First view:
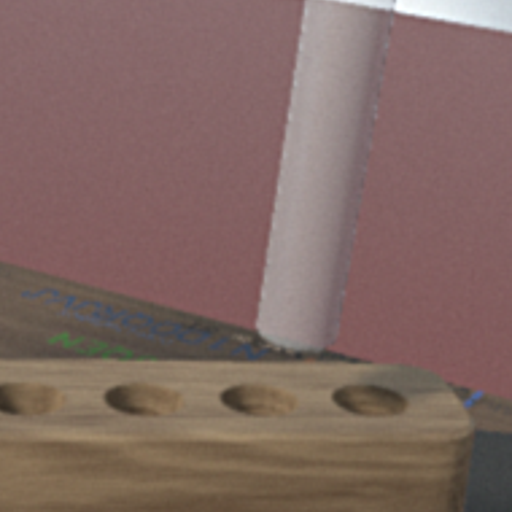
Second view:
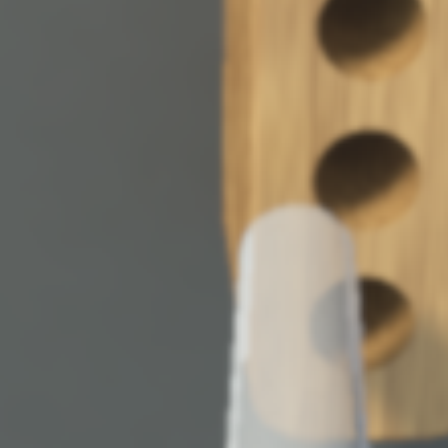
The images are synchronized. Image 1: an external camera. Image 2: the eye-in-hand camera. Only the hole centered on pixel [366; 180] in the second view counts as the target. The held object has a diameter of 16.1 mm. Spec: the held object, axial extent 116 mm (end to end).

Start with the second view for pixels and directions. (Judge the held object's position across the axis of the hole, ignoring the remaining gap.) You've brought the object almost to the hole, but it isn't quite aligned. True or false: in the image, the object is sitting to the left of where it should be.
True
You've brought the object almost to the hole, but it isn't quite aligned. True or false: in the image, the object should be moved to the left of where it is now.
False
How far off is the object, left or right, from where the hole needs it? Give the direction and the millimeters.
12.7 mm left
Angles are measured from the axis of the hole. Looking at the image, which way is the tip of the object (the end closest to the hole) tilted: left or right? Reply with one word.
right
